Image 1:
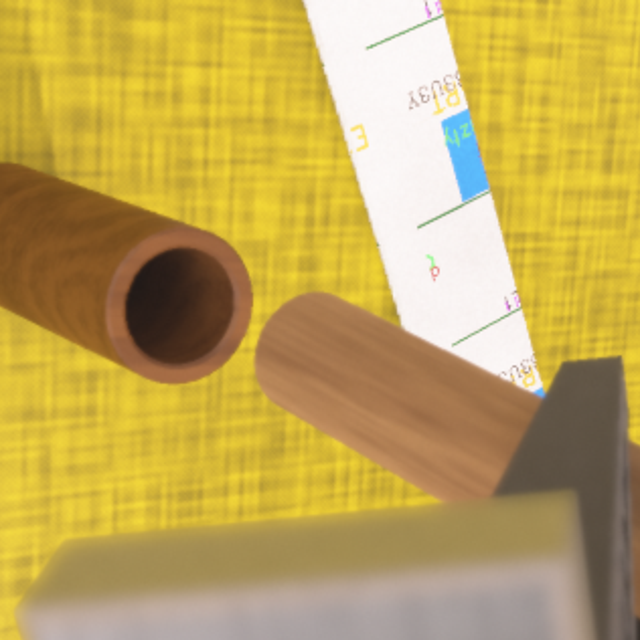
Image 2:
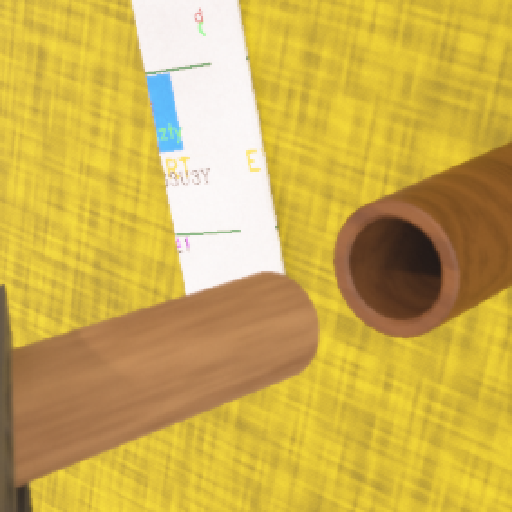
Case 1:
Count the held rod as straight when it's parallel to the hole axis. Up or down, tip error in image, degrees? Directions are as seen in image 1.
Up 3°

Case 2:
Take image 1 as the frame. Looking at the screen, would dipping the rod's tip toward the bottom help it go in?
Yes

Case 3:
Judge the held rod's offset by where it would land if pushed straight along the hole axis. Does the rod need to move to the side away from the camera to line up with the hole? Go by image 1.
No

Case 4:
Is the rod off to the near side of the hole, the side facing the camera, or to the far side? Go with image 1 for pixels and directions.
far

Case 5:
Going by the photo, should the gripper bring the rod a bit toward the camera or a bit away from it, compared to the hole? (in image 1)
A bit toward the camera, 0.9 mm.

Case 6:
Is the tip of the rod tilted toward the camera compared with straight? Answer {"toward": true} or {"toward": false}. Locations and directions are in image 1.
{"toward": true}

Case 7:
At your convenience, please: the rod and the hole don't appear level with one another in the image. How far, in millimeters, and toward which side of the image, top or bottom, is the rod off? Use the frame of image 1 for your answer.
Toward the top, 0.9 mm

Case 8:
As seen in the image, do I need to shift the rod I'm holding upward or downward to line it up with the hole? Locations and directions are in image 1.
downward
